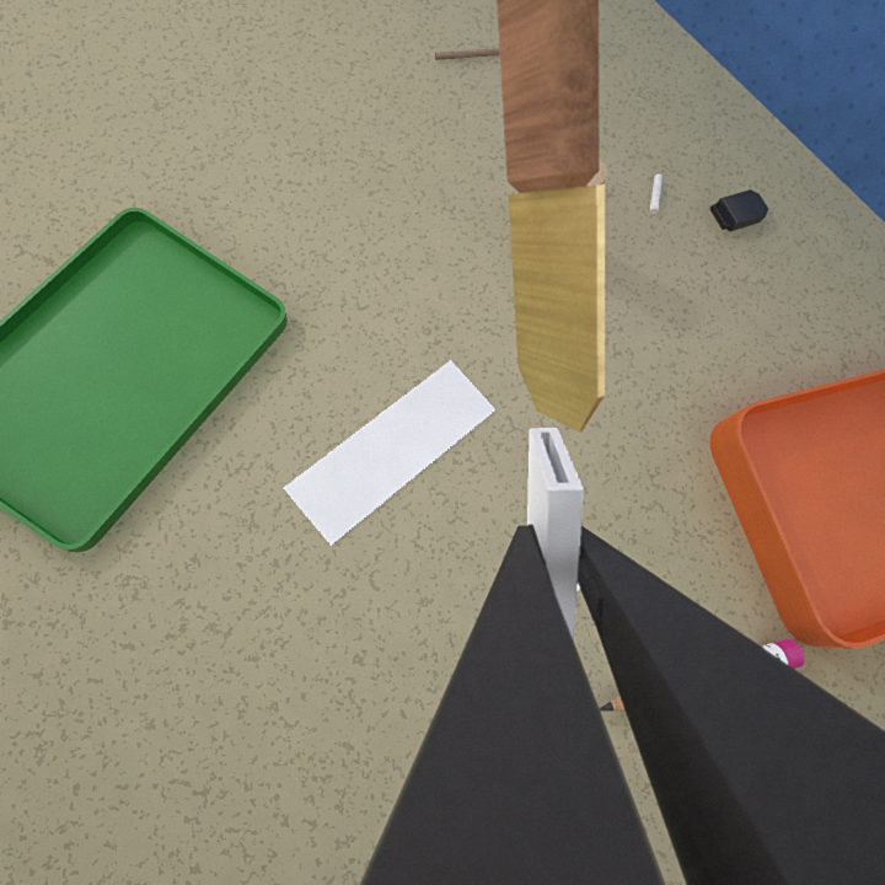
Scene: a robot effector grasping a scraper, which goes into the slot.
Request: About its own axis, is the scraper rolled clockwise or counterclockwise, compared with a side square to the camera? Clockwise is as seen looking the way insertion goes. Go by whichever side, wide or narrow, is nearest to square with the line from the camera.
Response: Counterclockwise
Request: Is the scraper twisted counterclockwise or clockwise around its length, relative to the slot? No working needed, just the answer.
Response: Counterclockwise
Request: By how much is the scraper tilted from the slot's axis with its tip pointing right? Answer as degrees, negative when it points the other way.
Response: 4
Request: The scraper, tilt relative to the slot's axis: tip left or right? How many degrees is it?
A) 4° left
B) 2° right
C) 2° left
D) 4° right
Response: D
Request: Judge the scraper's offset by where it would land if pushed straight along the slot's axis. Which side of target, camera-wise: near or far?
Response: Near.
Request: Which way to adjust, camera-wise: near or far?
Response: Far.
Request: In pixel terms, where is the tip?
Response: [558, 420]
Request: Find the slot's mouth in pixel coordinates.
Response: [553, 454]
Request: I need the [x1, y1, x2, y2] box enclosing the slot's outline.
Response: [540, 430, 569, 482]
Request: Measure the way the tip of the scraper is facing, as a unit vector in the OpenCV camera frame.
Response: [0.10, 0.92, 0.38]
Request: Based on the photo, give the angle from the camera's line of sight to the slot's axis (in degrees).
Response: 66°
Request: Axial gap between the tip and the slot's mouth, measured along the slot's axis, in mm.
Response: 10.9 mm
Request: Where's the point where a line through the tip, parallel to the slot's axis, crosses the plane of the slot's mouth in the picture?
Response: [556, 472]
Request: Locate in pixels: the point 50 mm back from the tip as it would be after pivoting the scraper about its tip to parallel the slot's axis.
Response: [571, 120]
